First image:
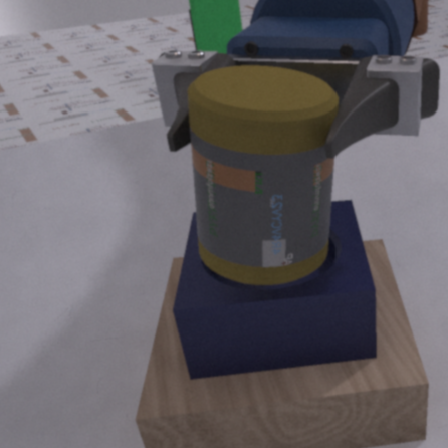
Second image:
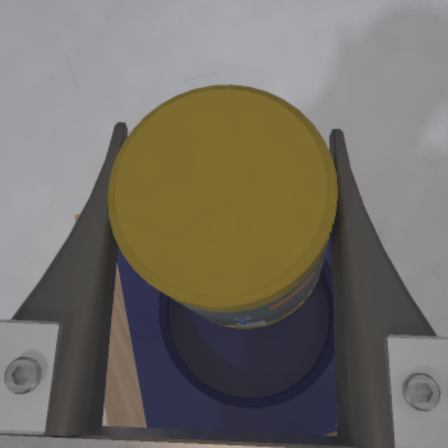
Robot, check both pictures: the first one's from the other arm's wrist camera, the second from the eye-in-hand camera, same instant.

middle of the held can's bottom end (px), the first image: x=264, y=251
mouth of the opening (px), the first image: x=272, y=249
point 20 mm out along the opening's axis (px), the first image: x=266, y=201
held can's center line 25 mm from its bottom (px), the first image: x=264, y=185
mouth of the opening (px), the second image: x=250, y=306
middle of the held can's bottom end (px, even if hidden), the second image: x=244, y=247
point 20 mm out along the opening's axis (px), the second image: x=254, y=298
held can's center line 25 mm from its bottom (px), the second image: x=235, y=225
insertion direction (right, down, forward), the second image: [0.01, 0.37, 0.93]
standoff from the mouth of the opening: 8.5 mm
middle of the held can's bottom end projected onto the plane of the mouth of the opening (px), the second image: x=243, y=253
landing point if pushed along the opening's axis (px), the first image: x=267, y=272
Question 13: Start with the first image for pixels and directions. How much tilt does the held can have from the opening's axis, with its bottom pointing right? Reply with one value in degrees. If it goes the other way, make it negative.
-7
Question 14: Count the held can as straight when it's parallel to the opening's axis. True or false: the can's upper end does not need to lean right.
true
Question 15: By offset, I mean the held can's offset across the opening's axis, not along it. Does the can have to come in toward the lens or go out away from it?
out
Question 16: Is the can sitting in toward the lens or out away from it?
in
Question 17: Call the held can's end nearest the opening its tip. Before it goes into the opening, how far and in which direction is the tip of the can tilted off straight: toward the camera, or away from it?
2° away from the camera
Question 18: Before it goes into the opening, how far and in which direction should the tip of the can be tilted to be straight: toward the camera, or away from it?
2° toward the camera
